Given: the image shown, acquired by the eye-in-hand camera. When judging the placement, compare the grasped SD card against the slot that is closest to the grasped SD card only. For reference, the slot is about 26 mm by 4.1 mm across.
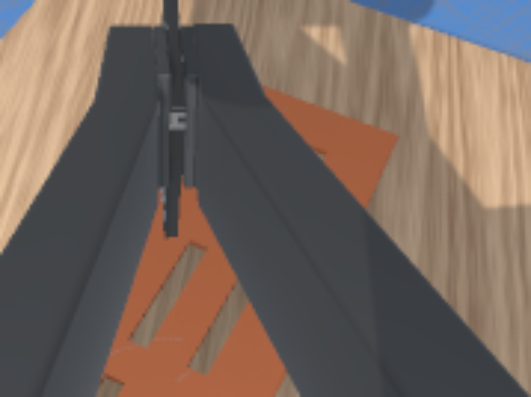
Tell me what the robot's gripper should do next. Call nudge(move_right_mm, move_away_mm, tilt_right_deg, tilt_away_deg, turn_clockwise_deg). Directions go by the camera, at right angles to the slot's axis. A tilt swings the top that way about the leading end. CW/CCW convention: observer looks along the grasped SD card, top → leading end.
nudge(1.4, -1.1, 0, 0, 30)
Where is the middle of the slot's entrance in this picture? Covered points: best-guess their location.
(169, 292)
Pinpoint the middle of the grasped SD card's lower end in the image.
(167, 179)
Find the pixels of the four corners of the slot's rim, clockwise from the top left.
(189, 239), (208, 247), (146, 348), (127, 339)
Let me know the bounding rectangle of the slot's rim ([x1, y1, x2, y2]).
[127, 239, 208, 348]
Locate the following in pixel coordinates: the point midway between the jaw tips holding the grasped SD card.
(171, 79)
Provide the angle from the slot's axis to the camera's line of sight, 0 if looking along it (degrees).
31°
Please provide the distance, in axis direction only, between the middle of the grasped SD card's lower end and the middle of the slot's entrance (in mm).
35.1 mm
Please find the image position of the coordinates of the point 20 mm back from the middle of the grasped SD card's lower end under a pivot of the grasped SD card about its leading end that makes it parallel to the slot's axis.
(171, 100)
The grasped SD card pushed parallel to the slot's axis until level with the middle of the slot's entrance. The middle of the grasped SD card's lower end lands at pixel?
(161, 287)
